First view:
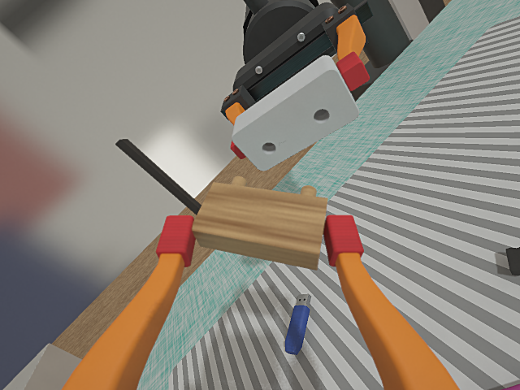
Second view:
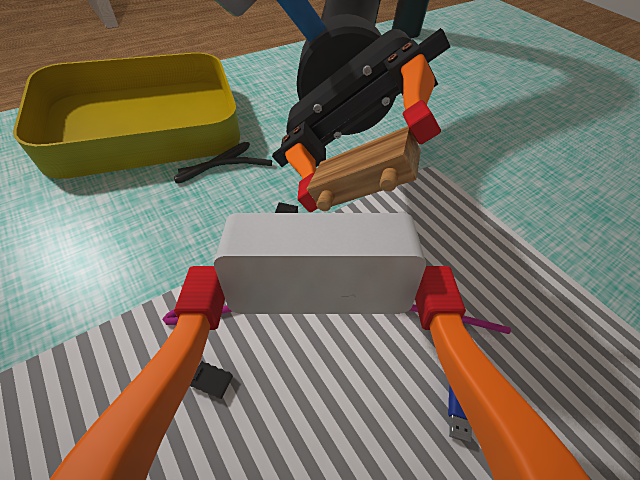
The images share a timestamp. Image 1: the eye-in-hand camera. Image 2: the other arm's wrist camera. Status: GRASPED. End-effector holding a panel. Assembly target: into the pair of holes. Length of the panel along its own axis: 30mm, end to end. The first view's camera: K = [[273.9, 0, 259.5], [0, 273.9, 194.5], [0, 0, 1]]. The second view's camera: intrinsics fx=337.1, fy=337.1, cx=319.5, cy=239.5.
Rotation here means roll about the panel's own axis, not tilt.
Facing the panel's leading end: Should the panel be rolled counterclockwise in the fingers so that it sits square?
yes

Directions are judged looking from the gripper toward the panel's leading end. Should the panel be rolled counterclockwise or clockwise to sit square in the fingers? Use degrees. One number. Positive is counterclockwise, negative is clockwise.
-6
